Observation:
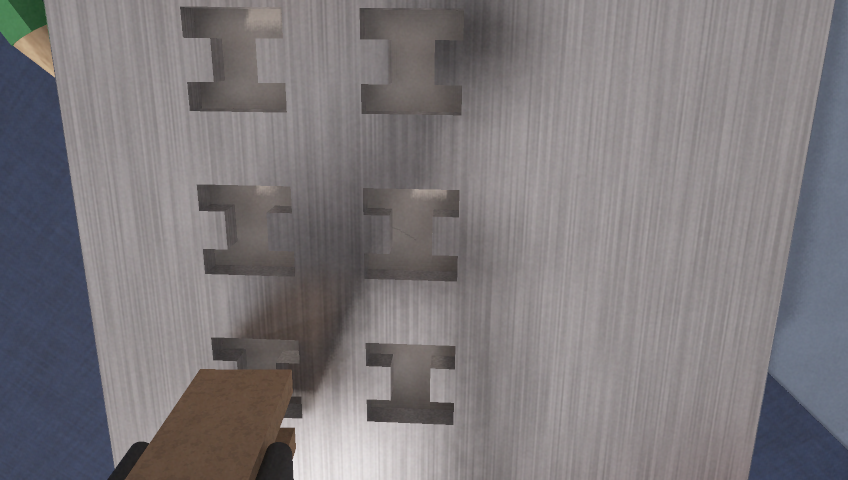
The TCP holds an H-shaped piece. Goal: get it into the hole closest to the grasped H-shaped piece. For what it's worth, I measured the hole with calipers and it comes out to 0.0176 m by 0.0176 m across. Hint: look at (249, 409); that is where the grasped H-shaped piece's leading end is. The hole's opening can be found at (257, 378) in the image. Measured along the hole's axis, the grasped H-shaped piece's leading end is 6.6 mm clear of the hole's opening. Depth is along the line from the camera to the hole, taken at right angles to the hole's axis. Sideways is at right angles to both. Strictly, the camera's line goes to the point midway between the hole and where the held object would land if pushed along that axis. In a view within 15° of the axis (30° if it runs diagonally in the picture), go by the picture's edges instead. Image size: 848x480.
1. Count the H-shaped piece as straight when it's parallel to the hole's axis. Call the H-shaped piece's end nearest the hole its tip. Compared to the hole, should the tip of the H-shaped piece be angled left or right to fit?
Right.
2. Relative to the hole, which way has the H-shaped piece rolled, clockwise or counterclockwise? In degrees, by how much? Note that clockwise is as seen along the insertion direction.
0 deg
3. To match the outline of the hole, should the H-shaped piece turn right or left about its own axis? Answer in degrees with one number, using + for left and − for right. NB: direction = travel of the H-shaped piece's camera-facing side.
0
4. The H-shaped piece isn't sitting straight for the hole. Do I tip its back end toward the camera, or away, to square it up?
Away
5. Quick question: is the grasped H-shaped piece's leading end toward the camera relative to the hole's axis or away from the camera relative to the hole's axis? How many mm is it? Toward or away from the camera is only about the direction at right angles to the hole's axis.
away, 3 mm
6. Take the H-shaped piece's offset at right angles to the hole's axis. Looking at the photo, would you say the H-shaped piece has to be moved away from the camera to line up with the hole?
No
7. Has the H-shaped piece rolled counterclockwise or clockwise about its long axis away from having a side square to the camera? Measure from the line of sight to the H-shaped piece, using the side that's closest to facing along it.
counterclockwise
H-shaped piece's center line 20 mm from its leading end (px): (218, 475)
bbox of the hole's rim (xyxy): [212, 337, 301, 418]
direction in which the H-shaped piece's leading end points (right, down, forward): [-0.01, -0.29, 0.96]
